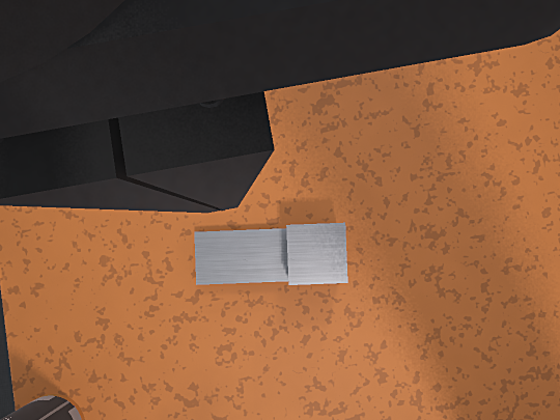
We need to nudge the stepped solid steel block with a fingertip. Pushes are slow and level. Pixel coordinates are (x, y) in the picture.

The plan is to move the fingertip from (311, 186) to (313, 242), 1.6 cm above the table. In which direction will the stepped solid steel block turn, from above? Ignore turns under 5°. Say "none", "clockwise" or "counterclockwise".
clockwise
